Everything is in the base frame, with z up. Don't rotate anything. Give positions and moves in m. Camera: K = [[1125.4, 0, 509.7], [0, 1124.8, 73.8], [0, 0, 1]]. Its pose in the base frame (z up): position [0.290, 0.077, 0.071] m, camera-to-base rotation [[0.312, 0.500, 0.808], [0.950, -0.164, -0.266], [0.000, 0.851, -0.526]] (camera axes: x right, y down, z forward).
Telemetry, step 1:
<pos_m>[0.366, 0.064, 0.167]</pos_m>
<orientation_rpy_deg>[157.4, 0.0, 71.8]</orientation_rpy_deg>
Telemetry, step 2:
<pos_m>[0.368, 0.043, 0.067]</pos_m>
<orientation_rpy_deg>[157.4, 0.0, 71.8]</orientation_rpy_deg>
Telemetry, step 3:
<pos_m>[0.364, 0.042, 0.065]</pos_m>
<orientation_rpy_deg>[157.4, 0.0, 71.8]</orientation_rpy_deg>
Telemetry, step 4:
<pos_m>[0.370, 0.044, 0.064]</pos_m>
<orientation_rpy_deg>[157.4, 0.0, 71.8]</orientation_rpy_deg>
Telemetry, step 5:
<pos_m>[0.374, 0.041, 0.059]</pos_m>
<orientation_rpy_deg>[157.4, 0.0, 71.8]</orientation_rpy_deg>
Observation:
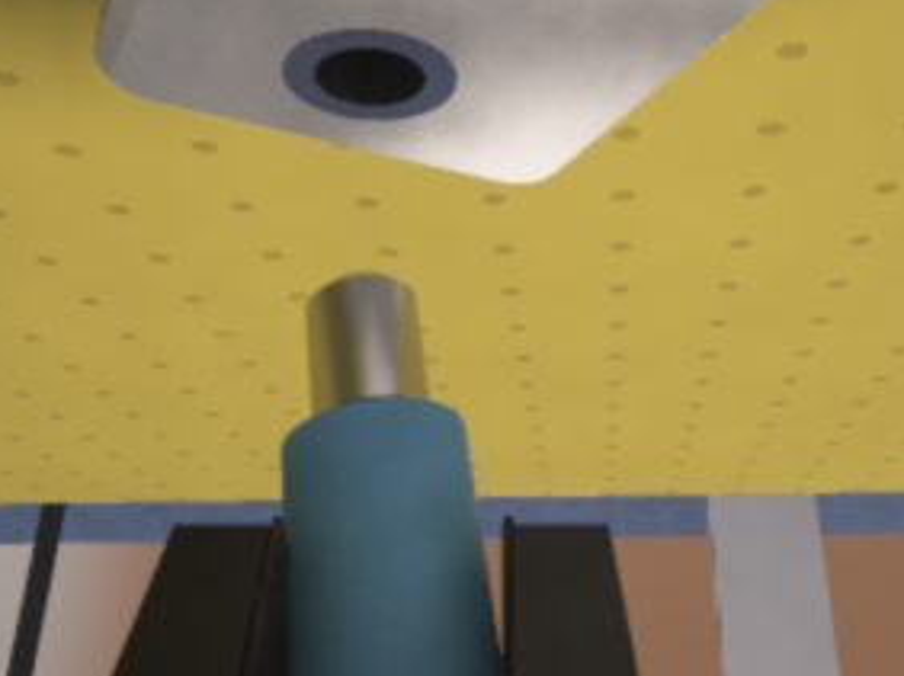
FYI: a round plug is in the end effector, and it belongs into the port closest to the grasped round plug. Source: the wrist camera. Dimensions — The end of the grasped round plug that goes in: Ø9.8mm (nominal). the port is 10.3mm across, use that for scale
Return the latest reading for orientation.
[157.4, 0.0, 71.8]

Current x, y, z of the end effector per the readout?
[0.374, 0.041, 0.059]

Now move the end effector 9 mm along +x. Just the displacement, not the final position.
[0.009, 0.000, 0.000]

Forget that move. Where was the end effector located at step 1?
[0.366, 0.064, 0.167]
